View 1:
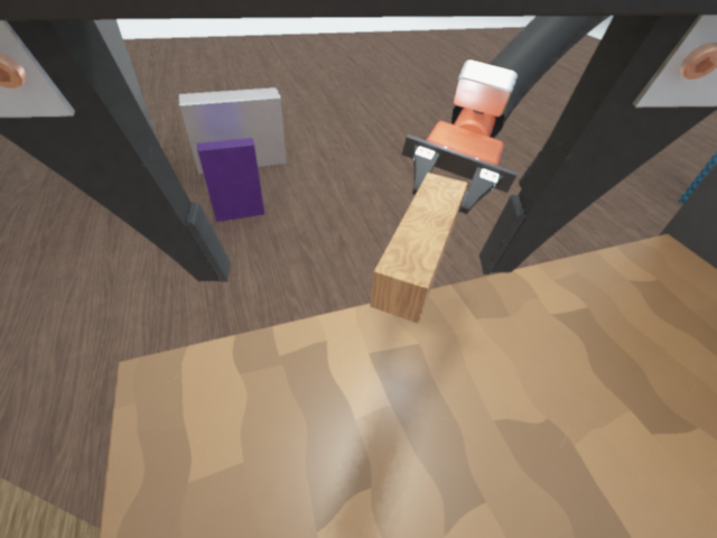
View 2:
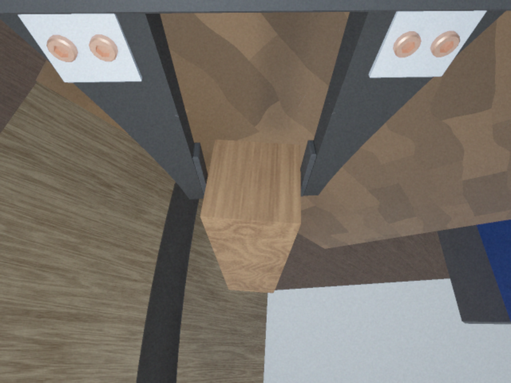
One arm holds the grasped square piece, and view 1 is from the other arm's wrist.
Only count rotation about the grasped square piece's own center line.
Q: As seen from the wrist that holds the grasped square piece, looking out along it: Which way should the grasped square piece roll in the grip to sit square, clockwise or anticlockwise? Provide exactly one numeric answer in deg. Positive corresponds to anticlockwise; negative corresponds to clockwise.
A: +6.5
